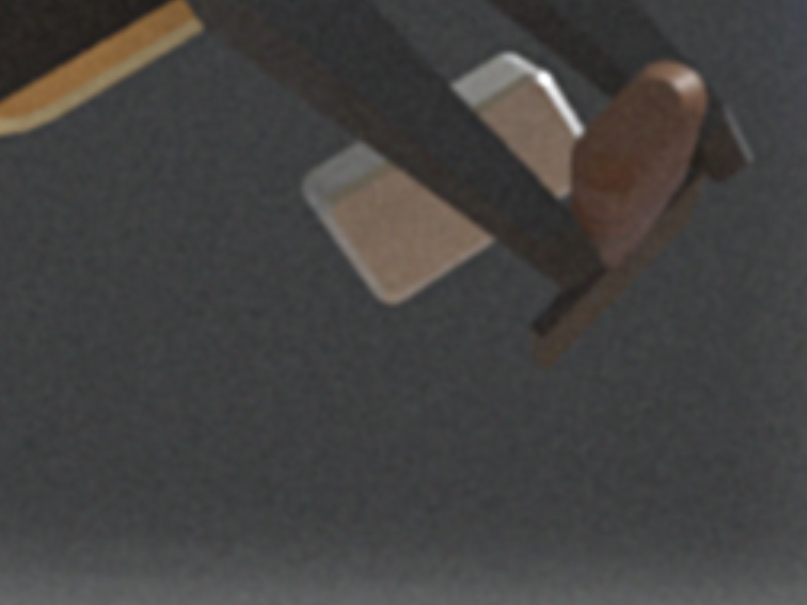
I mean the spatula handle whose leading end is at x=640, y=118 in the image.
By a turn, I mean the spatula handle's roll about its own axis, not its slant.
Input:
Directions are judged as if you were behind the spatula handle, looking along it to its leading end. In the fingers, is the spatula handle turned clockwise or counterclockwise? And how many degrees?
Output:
Clockwise, 11°
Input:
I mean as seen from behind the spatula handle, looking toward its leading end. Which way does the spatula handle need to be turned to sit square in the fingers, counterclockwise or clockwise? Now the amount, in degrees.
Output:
Counterclockwise, 11°
